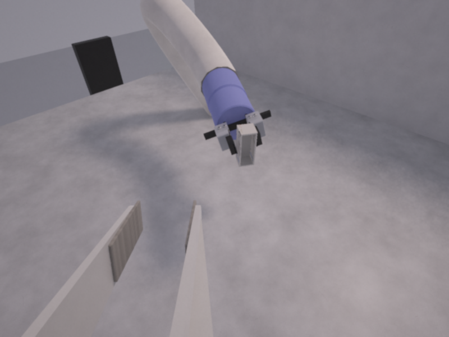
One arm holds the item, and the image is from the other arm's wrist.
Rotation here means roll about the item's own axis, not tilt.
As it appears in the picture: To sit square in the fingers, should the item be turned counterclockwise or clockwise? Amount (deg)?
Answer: counterclockwise, 15°
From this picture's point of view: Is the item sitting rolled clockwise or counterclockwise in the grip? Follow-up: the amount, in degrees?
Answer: clockwise, 15°
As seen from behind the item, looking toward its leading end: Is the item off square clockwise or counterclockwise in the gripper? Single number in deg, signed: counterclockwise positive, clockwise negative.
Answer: +15
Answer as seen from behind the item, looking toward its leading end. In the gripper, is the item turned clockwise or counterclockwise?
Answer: counterclockwise
